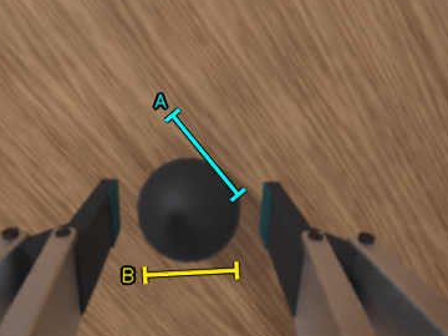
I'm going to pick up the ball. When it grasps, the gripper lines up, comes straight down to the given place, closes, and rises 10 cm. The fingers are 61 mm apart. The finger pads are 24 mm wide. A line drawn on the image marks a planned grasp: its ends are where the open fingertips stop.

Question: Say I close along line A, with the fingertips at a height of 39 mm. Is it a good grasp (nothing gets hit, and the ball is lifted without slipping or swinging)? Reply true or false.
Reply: false
